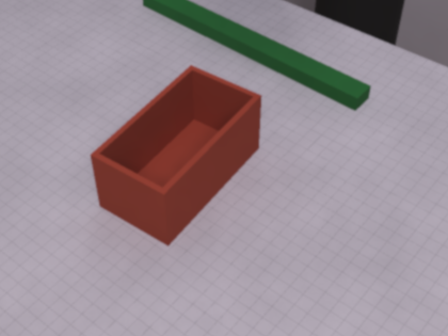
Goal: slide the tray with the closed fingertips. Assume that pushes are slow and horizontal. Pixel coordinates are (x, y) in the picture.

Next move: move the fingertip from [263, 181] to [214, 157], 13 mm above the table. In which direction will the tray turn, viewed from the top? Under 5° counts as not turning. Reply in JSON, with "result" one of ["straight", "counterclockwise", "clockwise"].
{"result": "counterclockwise"}
